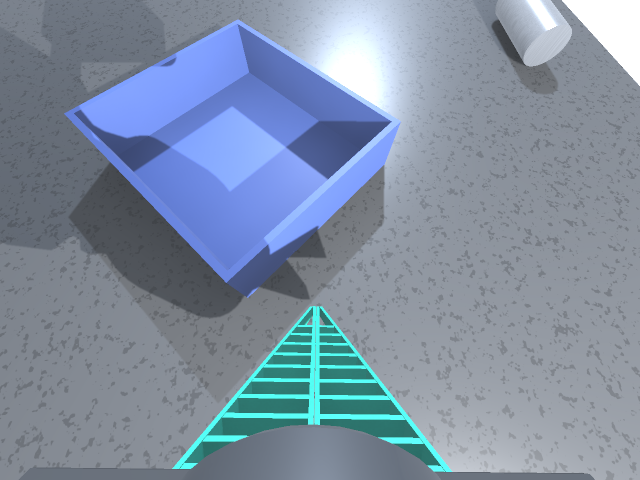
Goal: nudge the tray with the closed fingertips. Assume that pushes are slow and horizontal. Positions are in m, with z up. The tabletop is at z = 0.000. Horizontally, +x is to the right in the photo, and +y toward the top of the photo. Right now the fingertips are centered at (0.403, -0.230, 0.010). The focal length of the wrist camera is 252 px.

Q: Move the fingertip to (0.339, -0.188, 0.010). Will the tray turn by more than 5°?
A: Yes.

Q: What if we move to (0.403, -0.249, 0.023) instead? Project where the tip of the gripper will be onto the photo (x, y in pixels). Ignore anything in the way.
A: (315, 348)

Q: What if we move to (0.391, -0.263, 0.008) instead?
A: (292, 377)

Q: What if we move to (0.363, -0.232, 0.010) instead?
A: (244, 314)

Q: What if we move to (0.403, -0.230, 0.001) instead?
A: (316, 312)
